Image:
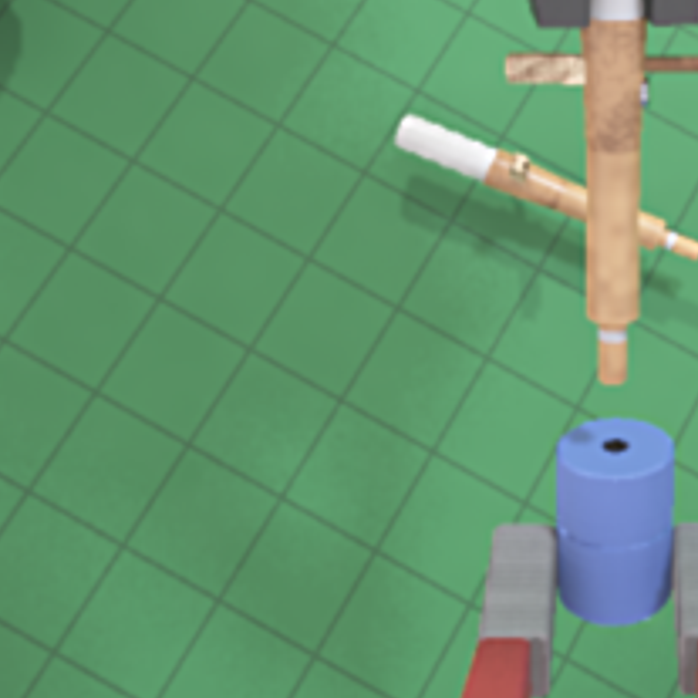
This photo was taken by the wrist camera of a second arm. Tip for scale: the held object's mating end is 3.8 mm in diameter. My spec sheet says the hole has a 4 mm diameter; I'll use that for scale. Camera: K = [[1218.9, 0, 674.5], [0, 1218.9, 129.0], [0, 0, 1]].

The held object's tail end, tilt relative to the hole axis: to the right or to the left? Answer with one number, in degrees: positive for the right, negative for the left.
0
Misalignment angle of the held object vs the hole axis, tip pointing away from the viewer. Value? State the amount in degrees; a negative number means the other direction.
0
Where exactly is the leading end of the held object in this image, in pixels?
x=612, y=379
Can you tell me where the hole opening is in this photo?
x=615, y=445
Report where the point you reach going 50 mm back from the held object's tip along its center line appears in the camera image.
x=613, y=19
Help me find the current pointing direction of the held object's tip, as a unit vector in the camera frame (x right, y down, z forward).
[-0.02, 0.97, 0.25]
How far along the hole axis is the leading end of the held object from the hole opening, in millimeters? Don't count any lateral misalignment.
11.8 mm
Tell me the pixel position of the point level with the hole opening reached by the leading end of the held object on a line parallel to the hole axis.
x=612, y=456
